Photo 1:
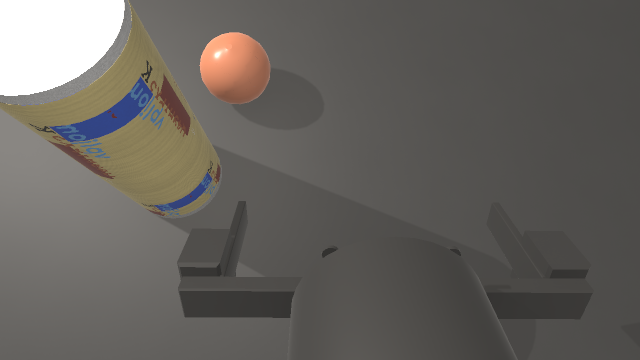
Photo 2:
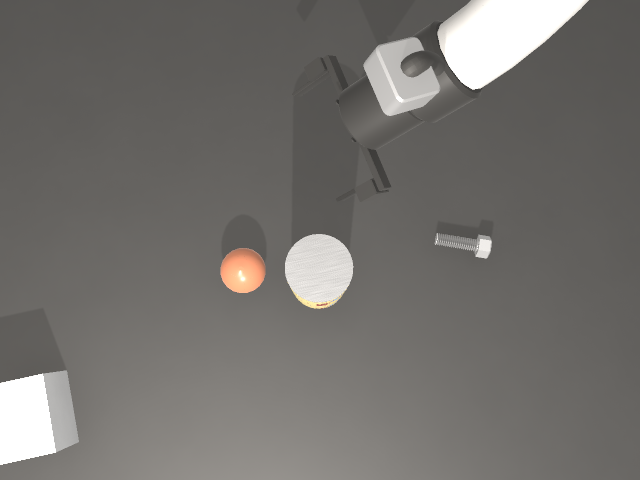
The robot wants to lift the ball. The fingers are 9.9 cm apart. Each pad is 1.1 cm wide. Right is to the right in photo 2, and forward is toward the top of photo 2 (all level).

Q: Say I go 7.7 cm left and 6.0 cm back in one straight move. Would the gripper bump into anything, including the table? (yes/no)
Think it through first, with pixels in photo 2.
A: Path of the gripper's tip: (317, 147) to (229, 214)
Height above the table: 7.0 cm to 7.0 cm
After 5.6 cm, a finger hits the can at (307, 243).
Answer: yes
